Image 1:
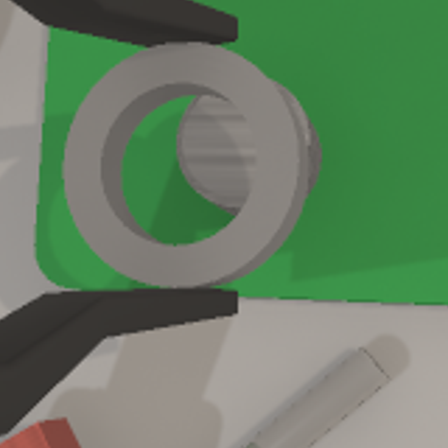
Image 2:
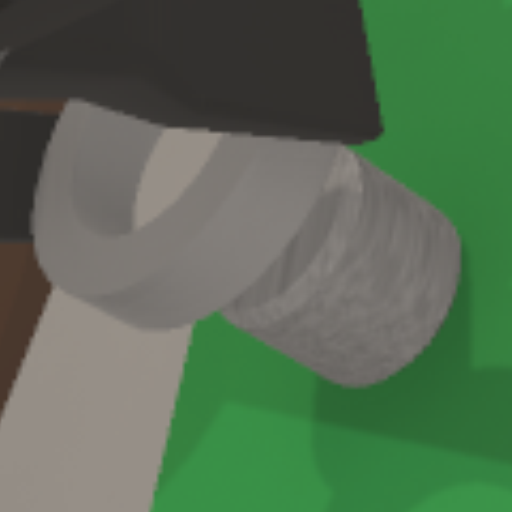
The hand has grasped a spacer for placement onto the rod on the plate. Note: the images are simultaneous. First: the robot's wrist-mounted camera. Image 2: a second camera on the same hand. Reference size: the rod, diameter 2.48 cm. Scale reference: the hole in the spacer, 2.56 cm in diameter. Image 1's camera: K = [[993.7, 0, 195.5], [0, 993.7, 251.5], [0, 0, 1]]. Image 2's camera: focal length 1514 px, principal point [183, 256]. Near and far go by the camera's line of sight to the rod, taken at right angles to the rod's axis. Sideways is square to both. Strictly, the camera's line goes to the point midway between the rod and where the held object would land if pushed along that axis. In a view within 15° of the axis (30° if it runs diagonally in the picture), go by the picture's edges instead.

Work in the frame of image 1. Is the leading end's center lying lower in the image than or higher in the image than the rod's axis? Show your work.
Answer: Leading end at [193, 171], rod at [239, 138]
Gap along the axis ≈ 16.5 mm
Pushed straight on, it lands at [217, 188]
Its miss has a component of 48.4 px down in the image
Scale that way ≈ 5.45 px/mm
Offset = 48.4 / 5.45 = 8.9 mm
Answer: lower
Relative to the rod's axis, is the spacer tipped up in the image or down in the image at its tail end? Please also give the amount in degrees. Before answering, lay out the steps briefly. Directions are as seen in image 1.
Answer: Leading end at [193, 171]
10 mm back along its center line: [174, 162]
If it were straight, that would be at [177, 160]
The difference has a component of 2.5 px down in the image
At about 6.35 px/mm, that's 2.5 / 6.35 = 0.4 mm
Its tail end leans asin(0.4 / 10) = 2° that way, so its leading end points up in the image
Answer: down, 2°
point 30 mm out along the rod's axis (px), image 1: [197, 96]
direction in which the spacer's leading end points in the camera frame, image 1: [0.29, 0.06, 0.95]
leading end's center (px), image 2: [214, 164]
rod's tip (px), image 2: [274, 226]
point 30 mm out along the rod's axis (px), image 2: [73, 99]
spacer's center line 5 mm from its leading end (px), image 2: [180, 142]
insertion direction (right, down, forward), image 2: [0.75, 0.44, 0.50]
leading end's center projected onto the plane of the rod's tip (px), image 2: [323, 234]
